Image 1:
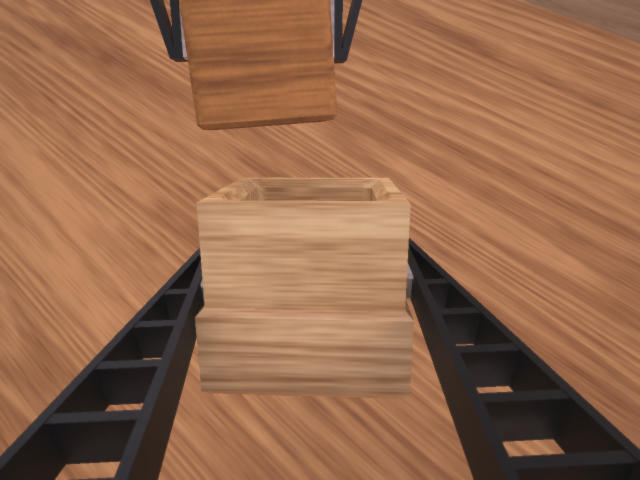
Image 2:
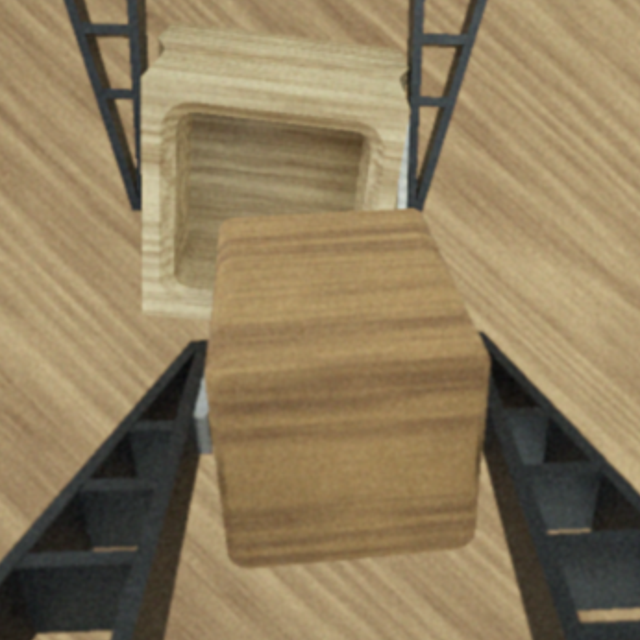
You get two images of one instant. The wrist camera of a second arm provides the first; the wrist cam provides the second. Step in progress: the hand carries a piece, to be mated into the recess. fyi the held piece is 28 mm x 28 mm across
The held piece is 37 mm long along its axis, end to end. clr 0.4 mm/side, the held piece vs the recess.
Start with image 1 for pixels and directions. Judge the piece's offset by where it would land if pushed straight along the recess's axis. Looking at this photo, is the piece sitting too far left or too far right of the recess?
It's sitting too far left.

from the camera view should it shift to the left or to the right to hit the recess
to the right

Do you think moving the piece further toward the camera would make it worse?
No

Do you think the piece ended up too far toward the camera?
No

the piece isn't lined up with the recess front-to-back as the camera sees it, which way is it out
back, away from the camera

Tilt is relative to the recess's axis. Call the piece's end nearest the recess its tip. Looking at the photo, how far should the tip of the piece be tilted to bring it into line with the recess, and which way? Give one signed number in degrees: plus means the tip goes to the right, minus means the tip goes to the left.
-4.1°

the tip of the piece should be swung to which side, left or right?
left
